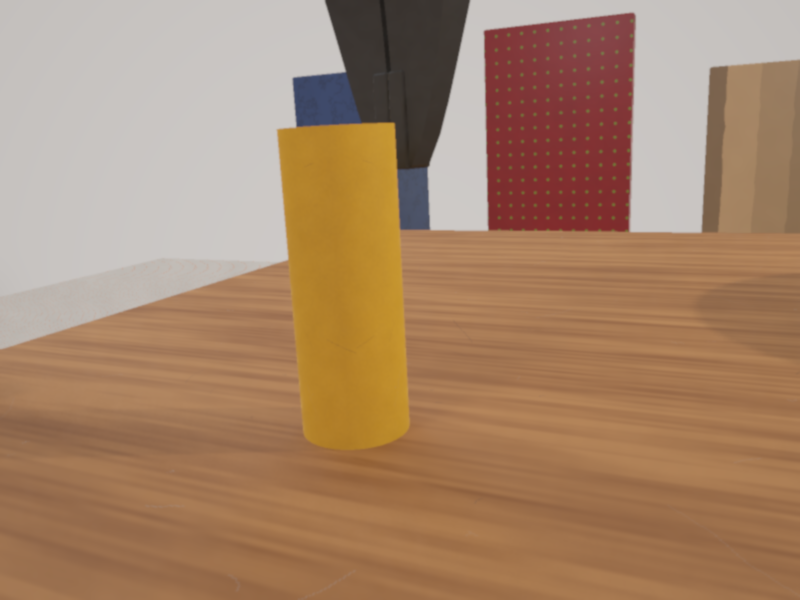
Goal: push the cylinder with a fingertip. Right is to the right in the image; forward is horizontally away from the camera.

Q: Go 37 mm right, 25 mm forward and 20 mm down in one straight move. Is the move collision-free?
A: Yes
